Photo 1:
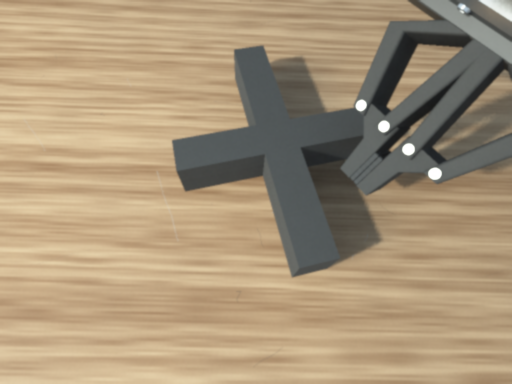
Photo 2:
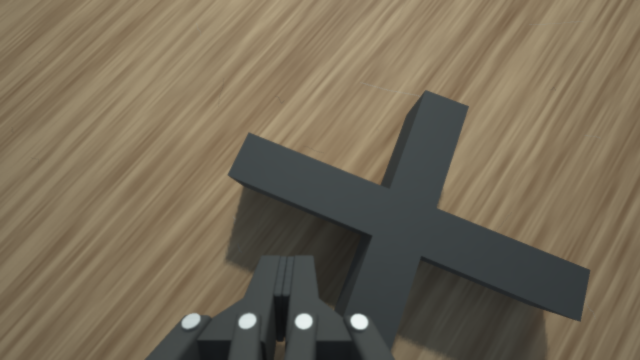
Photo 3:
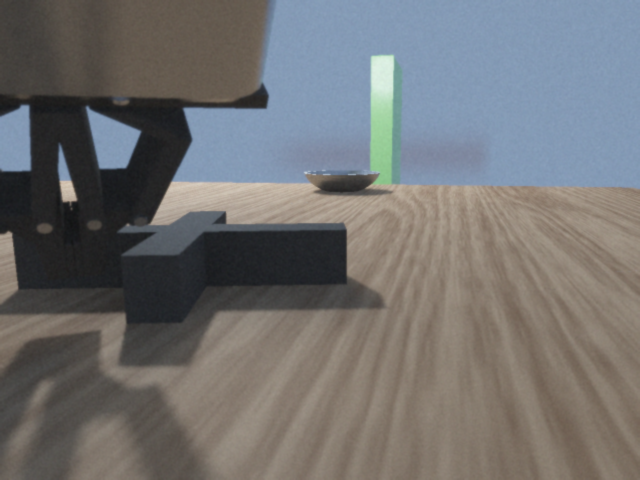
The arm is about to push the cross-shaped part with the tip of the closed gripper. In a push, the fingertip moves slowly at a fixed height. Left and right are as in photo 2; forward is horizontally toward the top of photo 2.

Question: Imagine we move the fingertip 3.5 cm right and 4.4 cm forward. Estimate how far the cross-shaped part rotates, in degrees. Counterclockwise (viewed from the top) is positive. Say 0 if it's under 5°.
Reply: -20

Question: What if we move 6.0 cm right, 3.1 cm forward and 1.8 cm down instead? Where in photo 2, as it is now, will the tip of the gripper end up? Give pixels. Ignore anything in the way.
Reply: (415, 204)

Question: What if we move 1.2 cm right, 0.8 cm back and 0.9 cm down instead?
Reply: (318, 293)

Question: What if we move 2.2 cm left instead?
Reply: (232, 278)
